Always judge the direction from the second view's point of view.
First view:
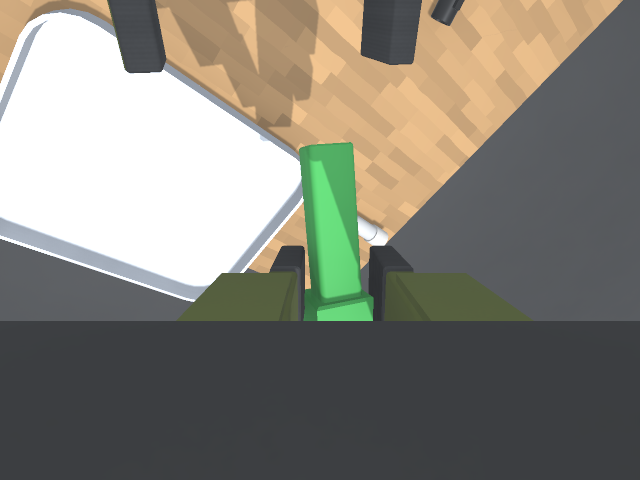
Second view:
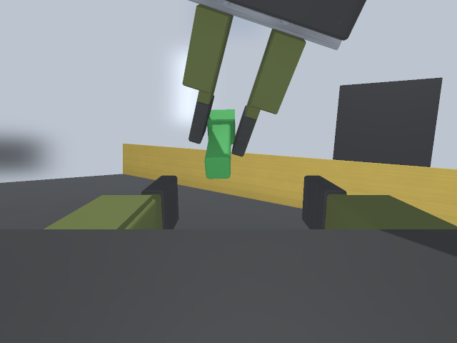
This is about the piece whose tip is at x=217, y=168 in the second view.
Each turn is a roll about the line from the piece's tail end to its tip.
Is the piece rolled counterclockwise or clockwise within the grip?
counterclockwise
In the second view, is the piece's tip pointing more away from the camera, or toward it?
toward
